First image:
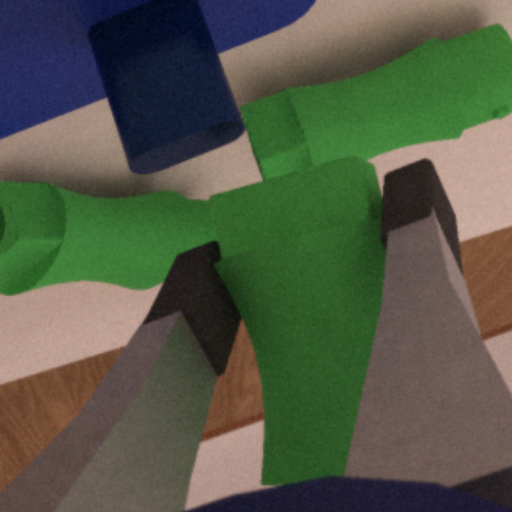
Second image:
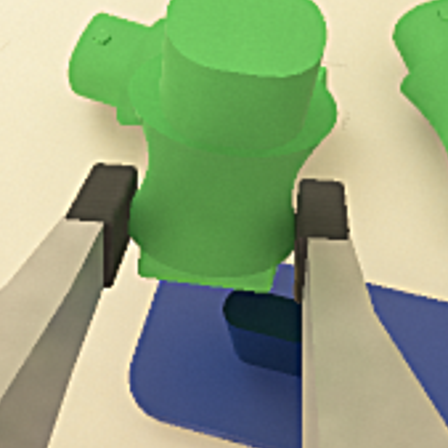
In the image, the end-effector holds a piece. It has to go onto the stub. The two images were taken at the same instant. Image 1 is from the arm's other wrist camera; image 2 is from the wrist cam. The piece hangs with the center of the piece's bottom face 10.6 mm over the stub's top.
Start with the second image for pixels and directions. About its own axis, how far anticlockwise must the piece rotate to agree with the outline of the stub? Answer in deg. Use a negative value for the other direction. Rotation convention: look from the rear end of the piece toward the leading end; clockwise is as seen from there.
-12

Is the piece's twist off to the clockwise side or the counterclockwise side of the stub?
counterclockwise

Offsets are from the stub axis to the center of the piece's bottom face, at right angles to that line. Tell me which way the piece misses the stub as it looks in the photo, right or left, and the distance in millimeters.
Left, 10.2 millimeters

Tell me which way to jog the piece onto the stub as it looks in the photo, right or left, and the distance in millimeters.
Right, 10.2 millimeters

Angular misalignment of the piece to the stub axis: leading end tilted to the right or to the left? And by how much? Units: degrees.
13 deg left

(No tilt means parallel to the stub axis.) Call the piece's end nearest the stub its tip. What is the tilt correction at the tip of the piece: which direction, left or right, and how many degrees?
Right, 13°

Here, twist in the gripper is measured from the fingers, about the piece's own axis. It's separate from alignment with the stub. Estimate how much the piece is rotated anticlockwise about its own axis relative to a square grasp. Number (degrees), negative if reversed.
0

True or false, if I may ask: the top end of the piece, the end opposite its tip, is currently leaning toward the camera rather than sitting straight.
False

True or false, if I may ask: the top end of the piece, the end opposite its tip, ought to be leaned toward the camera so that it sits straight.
True

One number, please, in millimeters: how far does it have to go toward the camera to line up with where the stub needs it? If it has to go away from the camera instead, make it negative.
+12.7 mm
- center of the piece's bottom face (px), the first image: [293, 179]
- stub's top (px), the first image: [188, 148]
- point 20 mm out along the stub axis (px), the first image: [222, 249]
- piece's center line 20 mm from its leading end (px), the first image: [318, 288]
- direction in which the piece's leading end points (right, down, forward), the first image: [-0.24, -0.96, 0.17]
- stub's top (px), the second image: [271, 314]
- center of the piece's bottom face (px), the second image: [207, 253]
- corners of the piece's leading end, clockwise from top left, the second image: [147, 215], [274, 231], [270, 293], [136, 277]
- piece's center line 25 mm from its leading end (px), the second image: [219, 185]
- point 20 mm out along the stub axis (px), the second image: [266, 282]
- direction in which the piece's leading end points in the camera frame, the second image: [-0.15, 0.63, 0.76]
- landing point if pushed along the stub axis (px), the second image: [213, 271]
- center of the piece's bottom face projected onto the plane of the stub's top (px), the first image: [274, 129]

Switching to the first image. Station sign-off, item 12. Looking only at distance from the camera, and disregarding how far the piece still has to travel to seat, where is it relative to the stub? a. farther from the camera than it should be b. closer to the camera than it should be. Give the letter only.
a

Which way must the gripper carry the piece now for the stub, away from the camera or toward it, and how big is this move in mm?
Toward the camera, 4.8 mm.

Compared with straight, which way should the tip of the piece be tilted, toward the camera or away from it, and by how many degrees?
Away from the camera, 12°

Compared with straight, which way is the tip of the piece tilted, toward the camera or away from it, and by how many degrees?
Toward the camera, 12°
